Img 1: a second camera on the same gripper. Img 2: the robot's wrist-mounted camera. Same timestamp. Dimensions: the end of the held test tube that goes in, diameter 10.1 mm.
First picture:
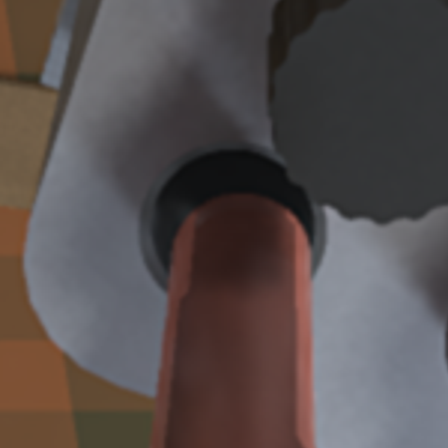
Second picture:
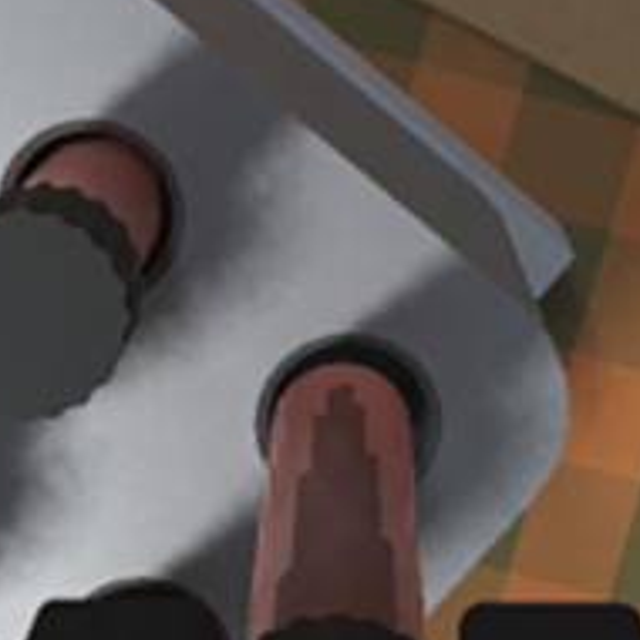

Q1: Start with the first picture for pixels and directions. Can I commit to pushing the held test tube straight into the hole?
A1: Yes. It's lined up and straight, so push it straight in.
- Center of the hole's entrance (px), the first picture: [232, 233]
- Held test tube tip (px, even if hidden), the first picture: [241, 255]
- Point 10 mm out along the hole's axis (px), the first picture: [230, 291]
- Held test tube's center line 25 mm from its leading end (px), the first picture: [234, 409]
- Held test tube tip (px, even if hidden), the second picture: [341, 427]
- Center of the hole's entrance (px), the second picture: [348, 425]
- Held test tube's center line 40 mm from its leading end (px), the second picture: [337, 612]
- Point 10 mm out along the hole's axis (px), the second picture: [348, 458]
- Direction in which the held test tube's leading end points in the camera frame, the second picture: [0.09, -0.39, 0.92]
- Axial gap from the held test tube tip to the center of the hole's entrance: 3.1 mm
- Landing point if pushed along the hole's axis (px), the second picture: [341, 417]
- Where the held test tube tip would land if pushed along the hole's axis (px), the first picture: [241, 238]
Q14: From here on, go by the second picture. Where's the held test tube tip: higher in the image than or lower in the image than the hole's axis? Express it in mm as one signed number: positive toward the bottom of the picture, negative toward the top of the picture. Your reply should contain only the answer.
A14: -0.6
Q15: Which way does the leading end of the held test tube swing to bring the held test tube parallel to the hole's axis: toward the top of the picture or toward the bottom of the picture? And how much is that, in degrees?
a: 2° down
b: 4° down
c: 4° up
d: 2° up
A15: a
